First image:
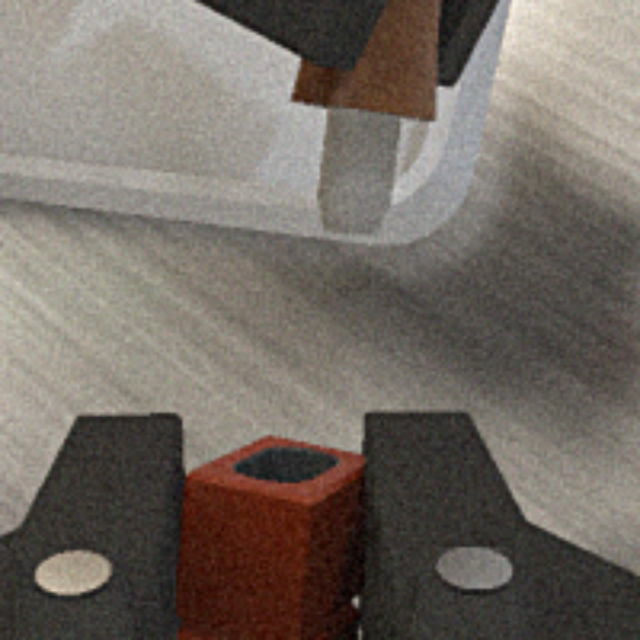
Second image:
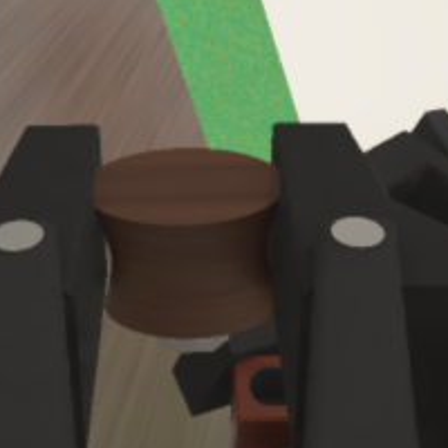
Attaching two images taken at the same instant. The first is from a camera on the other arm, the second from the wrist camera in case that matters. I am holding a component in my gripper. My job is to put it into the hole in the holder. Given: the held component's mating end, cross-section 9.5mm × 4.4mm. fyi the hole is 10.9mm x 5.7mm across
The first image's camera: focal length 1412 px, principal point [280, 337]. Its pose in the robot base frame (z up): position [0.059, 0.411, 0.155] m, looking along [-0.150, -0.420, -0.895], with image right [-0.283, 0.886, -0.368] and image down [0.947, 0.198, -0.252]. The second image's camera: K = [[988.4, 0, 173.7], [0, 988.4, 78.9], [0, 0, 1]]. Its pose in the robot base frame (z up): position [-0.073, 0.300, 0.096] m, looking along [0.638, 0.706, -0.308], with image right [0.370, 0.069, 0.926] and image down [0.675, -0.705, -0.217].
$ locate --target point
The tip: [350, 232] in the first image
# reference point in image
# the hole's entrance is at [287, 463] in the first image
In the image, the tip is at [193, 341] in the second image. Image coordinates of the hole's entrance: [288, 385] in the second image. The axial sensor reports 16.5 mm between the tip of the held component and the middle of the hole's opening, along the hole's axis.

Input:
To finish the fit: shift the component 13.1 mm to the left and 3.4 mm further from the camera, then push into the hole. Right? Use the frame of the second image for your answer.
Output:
Not yet. That move goes the wrong way. Shift the component 13.1 mm to the right and 3.4 mm further from the camera. Then slide it straight in.
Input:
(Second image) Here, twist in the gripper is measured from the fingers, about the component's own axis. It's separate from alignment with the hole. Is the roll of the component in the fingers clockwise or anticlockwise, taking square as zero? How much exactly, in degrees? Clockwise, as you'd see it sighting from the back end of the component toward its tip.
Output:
0.0°
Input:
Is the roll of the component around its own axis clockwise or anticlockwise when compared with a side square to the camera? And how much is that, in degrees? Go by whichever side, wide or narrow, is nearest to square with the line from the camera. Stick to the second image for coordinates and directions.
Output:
clockwise, 2.4°
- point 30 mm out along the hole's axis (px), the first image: [333, 56]
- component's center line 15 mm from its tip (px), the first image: [373, 47]
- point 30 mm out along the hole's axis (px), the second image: [304, 270]
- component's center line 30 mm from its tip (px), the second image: [185, 202]
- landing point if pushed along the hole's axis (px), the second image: [194, 398]
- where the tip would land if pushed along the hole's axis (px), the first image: [327, 427]
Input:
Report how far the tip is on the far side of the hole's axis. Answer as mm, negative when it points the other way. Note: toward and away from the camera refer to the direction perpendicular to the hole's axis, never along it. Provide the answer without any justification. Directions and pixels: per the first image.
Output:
13.2
